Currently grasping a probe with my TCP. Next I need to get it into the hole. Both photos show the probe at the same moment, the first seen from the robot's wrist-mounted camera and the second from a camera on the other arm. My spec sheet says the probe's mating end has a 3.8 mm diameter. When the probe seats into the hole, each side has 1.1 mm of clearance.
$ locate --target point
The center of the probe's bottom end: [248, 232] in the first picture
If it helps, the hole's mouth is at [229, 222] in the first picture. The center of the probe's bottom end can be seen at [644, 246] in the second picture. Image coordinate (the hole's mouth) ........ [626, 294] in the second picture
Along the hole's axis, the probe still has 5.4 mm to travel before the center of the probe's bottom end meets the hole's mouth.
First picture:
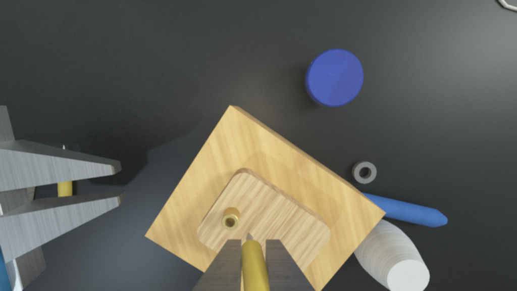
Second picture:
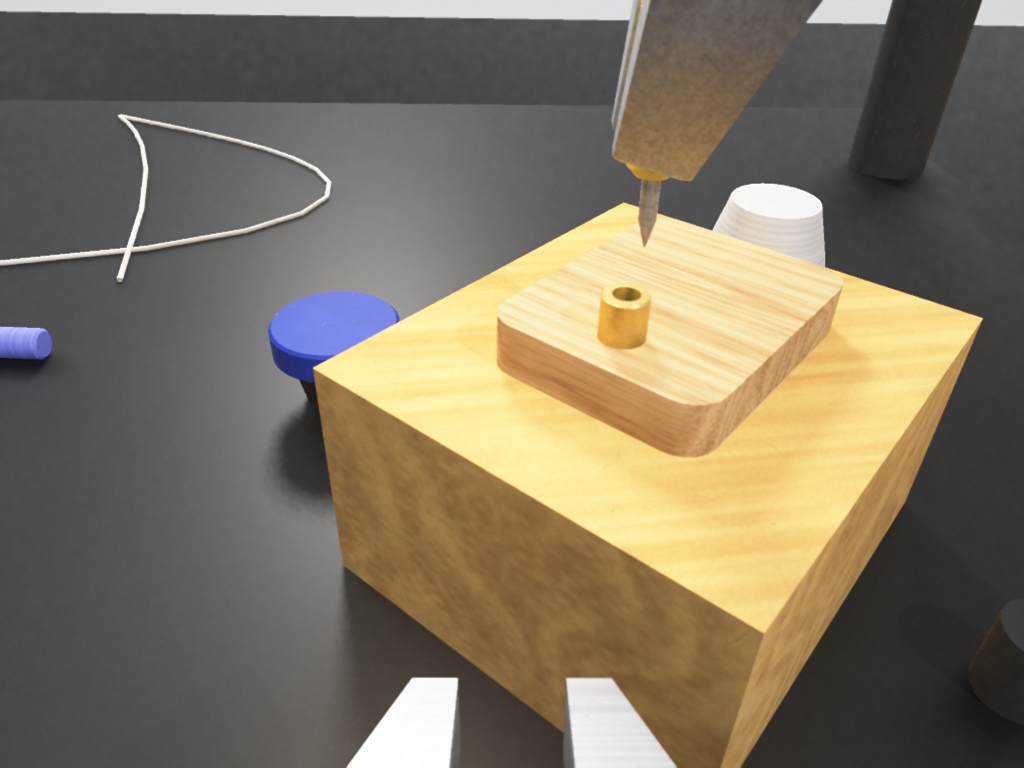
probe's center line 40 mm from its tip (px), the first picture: [256, 283]
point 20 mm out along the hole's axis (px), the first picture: [225, 241]
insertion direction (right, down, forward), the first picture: [0.02, -0.17, 0.98]
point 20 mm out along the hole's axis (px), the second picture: [637, 200]
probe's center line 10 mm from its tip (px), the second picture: [649, 199]
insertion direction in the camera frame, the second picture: [-0.02, 0.81, 0.58]
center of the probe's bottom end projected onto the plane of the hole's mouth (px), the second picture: [641, 269]
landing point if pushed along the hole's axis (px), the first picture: [248, 227]
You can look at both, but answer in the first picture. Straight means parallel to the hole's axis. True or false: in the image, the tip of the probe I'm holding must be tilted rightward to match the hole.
True
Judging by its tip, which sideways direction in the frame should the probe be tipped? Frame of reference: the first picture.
Right
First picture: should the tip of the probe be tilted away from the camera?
no
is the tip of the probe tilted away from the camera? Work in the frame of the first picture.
yes
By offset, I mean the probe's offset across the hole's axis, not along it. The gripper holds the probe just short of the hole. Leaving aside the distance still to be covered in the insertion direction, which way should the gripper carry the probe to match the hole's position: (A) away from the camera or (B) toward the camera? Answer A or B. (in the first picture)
B
